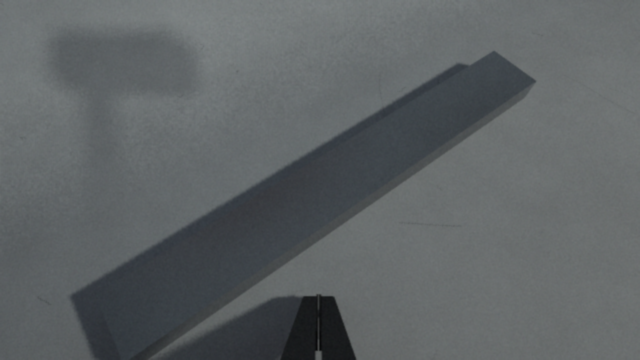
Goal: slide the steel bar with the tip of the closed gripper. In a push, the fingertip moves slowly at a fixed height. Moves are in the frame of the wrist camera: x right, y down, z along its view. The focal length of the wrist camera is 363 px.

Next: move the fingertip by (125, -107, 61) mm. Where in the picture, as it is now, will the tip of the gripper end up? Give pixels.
(543, 74)

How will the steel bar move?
It slides along with almost no turn.

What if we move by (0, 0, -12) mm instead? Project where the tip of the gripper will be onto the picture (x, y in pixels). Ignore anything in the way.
(318, 314)

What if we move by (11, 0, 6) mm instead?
(345, 298)
